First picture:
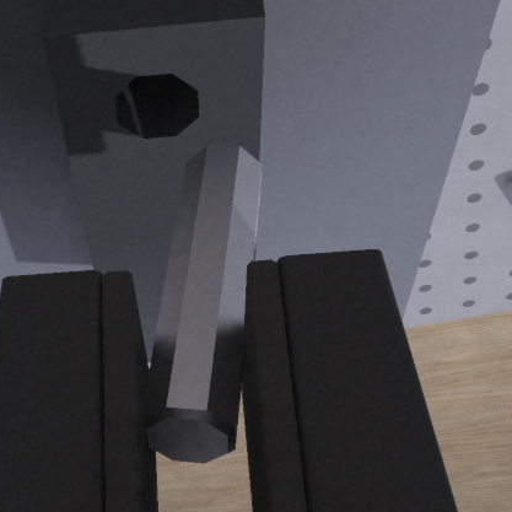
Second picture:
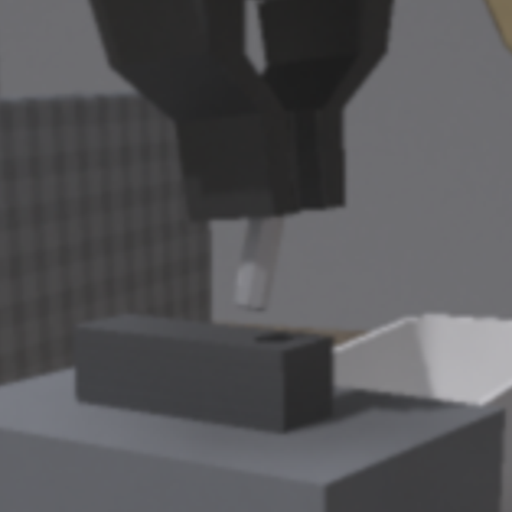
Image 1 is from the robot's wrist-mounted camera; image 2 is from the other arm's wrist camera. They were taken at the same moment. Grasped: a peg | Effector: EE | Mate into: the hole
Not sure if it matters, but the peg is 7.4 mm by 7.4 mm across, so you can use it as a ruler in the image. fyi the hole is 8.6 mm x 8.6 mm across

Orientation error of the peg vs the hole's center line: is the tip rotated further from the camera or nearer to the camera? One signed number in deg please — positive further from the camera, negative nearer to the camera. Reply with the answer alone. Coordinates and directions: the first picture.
7.1
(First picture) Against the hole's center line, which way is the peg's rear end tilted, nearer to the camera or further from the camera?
Nearer
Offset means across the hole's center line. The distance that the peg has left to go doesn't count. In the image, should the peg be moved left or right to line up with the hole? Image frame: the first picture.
Left
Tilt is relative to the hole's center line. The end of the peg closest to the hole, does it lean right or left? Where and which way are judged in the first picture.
It leans right.
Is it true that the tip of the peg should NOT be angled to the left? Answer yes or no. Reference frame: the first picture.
no
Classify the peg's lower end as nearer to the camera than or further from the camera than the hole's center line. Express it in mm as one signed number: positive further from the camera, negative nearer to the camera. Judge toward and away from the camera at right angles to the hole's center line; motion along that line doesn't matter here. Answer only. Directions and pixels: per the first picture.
1.9
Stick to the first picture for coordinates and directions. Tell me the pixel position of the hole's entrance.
(157, 107)
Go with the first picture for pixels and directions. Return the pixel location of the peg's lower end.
(224, 171)
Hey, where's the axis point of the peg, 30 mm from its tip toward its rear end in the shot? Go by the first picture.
(190, 420)
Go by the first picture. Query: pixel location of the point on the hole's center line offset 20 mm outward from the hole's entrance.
(164, 262)
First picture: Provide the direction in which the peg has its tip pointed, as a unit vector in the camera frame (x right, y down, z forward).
[0.15, -0.79, 0.59]
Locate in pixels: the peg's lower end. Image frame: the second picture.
(250, 307)
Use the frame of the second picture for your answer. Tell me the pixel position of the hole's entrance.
(273, 338)
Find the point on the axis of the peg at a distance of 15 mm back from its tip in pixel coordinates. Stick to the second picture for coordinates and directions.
(262, 240)
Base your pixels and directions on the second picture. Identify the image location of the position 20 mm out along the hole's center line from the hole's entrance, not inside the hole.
(272, 250)
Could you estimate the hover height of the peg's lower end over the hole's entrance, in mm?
7.8 mm
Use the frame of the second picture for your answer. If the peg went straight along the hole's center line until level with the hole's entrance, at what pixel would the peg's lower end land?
(250, 342)
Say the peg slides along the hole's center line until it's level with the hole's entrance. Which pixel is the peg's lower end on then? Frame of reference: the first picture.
(218, 115)
